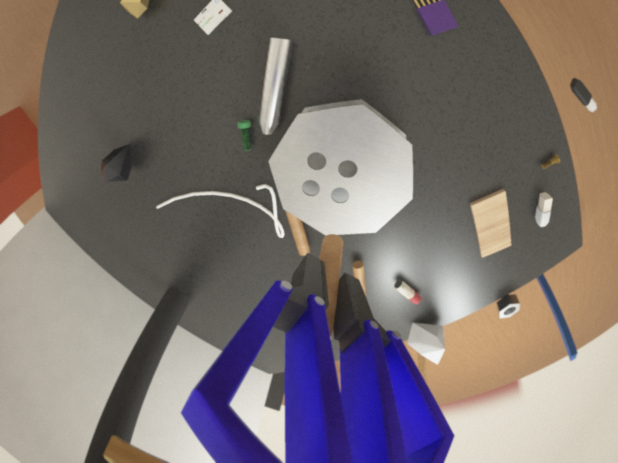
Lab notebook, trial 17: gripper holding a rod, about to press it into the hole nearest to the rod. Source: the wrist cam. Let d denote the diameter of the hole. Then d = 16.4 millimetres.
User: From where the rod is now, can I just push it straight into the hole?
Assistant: Yes. It's lined up and straight, so push it straight in.
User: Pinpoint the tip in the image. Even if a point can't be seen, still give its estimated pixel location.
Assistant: (332, 241)
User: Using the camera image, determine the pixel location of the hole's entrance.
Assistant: (340, 195)
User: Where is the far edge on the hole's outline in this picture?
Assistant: (339, 203)
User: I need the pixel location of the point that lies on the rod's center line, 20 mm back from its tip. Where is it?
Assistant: (329, 262)
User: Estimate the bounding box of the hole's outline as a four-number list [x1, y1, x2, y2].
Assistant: [330, 187, 349, 203]
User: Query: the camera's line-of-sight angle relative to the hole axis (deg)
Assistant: 30 degrees
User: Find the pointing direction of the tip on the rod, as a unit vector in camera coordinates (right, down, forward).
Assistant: [0.17, -0.62, 0.77]
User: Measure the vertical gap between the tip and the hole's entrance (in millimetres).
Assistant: 64 mm
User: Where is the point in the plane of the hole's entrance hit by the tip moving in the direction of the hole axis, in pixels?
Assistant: (339, 195)
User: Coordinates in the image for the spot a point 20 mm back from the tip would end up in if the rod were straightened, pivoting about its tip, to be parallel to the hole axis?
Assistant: (329, 262)
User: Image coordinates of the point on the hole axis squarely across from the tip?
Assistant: (333, 242)
